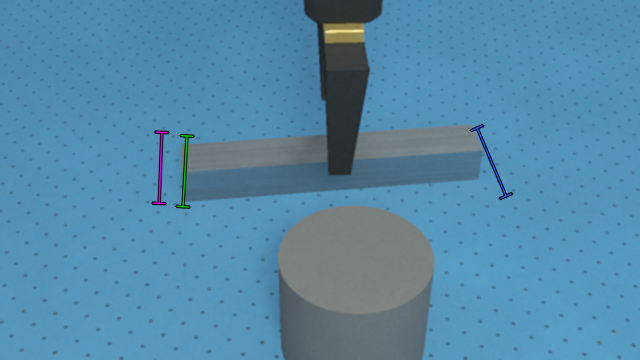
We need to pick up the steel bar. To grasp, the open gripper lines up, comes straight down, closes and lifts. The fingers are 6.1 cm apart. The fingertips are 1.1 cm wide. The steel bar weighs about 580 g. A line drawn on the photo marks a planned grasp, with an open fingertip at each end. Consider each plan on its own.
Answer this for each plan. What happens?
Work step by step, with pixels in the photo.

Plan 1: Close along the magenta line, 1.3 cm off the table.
Open fingertips: (161, 132) and (159, 203)
Way in: clear.
Between the pads: nothing. They close 0.6 cm to the side of it.
Answer: The fingers miss it, and close on air.

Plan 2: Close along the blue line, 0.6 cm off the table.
Open fingertips: (477, 128) and (505, 196)
Way in: clear.
Between the pads: nothing. They close 0.3 cm to the side of it.
Answer: The fingers miss it, and close on air.
